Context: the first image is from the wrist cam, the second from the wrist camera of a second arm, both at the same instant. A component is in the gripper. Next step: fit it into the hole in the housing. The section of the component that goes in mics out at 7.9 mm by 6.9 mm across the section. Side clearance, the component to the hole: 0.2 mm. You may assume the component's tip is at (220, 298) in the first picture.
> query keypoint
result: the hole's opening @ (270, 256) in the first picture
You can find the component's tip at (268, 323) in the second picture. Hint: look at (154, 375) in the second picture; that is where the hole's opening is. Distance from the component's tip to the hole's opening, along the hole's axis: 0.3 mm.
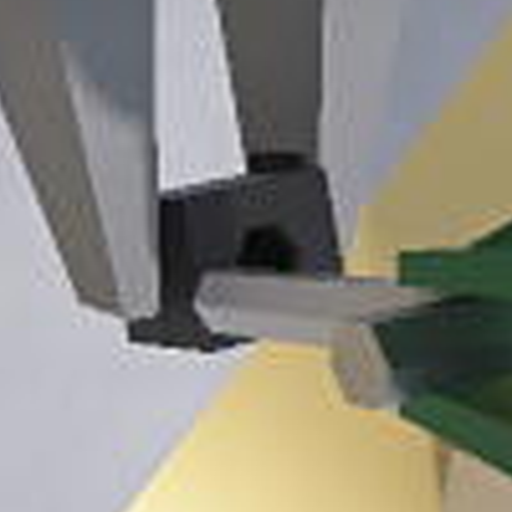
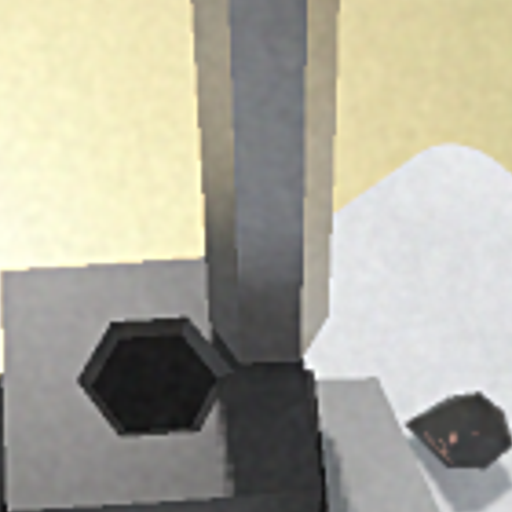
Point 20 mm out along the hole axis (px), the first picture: (365, 256)
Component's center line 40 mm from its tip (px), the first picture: (448, 322)
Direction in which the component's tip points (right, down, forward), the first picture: [-0.61, 0.00, 0.79]
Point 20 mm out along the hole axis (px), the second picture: (154, 190)
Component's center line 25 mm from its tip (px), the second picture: (266, 62)
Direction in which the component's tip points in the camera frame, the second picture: [0.11, 0.66, 0.75]
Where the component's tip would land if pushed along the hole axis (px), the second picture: (268, 325)
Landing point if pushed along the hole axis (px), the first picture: (218, 298)
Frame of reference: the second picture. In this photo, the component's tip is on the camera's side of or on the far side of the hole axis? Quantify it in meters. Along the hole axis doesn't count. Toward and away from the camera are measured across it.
Far side, 0.0043 m
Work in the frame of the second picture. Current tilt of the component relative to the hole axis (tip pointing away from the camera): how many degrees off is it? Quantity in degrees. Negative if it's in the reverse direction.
-2
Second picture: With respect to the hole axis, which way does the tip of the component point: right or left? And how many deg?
Right, 3°
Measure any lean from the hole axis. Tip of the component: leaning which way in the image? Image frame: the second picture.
Right
